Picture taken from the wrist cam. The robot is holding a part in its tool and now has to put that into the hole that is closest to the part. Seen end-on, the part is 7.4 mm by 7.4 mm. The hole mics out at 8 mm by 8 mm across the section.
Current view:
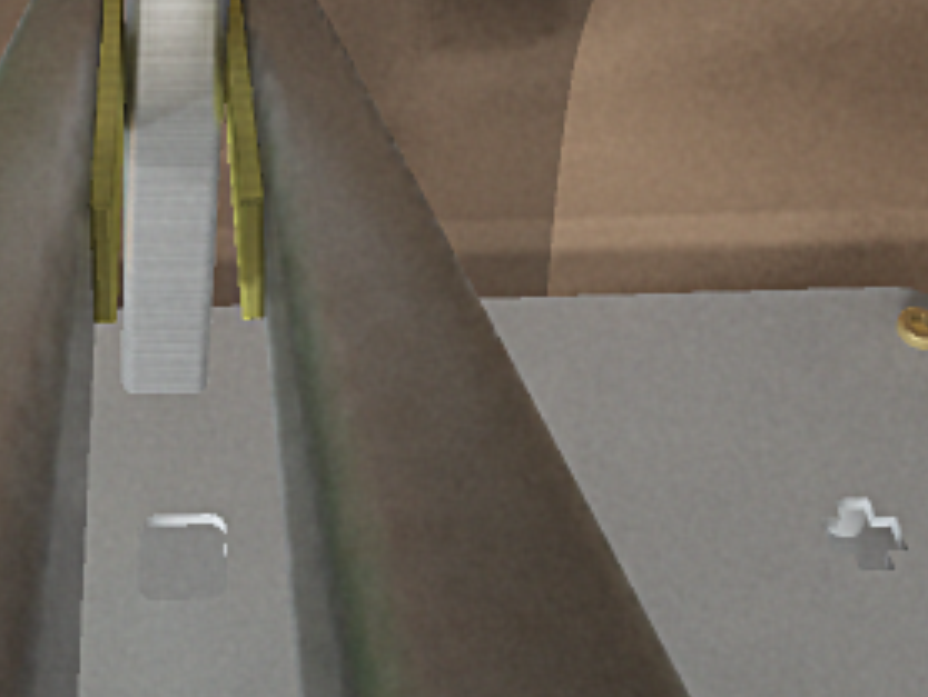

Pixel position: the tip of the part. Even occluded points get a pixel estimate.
x=164, y=360
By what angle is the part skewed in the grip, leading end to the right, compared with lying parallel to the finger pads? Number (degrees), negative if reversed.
-2.2
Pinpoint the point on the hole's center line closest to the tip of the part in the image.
x=179, y=445
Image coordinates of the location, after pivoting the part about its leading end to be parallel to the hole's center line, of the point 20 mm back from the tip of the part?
x=159, y=210
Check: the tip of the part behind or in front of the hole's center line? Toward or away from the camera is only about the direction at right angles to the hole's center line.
Behind
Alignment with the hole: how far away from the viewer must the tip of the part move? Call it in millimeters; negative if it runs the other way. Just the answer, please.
-8
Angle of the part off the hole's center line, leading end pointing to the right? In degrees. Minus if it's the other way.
-2.2
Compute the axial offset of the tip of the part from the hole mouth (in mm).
18
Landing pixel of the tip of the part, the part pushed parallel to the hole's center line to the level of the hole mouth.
x=168, y=472
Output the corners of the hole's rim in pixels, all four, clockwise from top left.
x=138, y=516, x=224, y=513, x=228, y=598, x=137, y=601
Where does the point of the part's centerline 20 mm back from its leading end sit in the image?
x=169, y=207
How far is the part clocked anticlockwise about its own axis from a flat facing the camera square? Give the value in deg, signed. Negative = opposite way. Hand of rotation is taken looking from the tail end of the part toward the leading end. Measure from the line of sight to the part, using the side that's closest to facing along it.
2.2
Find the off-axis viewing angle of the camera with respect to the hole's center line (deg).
29.0
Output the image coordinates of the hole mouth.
x=182, y=556
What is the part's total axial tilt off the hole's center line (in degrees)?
2.4
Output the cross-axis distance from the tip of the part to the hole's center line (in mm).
8
